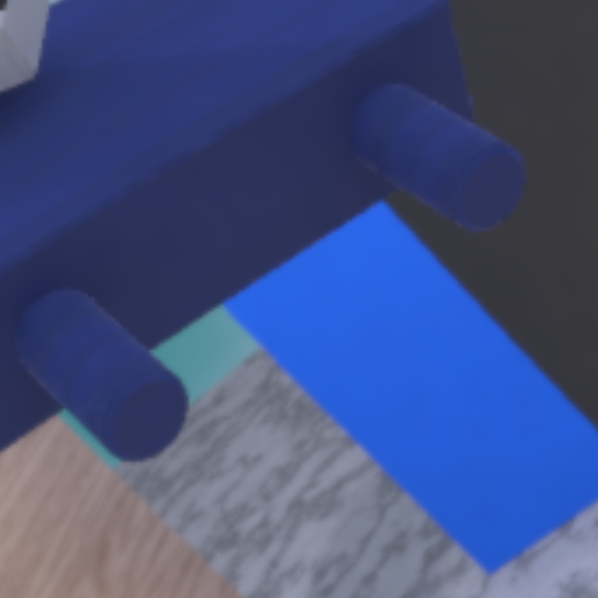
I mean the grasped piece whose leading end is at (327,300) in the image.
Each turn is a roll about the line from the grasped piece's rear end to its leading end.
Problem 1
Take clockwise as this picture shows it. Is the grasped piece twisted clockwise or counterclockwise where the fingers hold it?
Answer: Clockwise
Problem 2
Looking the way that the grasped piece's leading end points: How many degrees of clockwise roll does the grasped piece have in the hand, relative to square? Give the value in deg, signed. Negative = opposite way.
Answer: -14.7
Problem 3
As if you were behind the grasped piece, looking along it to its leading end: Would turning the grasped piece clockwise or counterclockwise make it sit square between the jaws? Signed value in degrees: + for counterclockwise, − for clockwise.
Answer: -14.7
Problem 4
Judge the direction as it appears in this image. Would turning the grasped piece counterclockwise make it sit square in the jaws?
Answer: Yes
